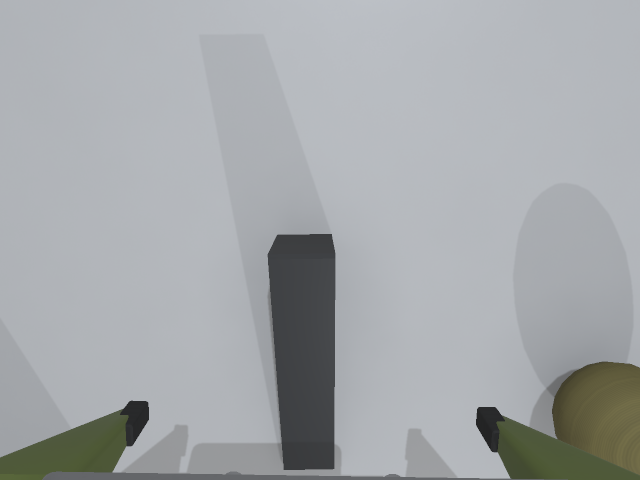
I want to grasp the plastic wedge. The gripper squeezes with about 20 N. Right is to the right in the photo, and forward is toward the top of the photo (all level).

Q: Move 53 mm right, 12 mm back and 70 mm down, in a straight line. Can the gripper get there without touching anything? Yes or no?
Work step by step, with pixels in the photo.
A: Path of the gripper's tip: (313, 413) to (428, 357)
Height above the table: 79 mm to 10 mm
After 66 mm, a finger hits the plastic wedge at (275, 359).
Answer: No

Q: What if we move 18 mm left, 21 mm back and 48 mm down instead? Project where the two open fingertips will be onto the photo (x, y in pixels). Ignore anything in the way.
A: (147, 397) and (393, 401)

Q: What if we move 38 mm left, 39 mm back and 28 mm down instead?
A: (81, 466) and (350, 470)
